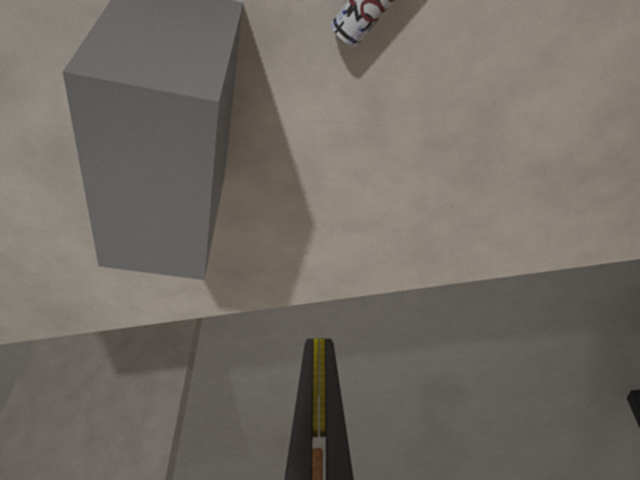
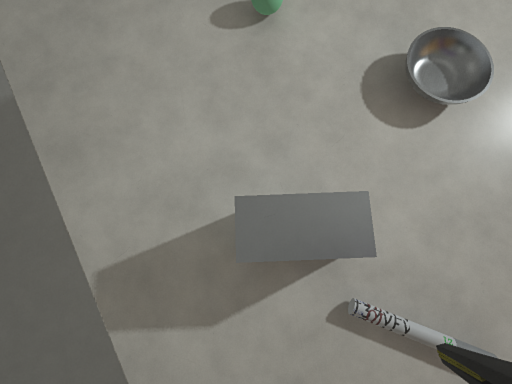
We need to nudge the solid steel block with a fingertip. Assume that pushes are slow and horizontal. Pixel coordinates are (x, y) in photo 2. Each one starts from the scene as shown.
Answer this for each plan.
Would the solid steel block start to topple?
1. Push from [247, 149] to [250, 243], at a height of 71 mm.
No
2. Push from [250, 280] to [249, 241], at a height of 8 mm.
No
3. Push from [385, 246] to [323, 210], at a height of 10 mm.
No
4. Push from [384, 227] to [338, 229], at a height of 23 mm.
No
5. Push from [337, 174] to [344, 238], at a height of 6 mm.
No
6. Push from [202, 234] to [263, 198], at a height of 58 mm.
No
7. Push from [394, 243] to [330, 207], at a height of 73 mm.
No
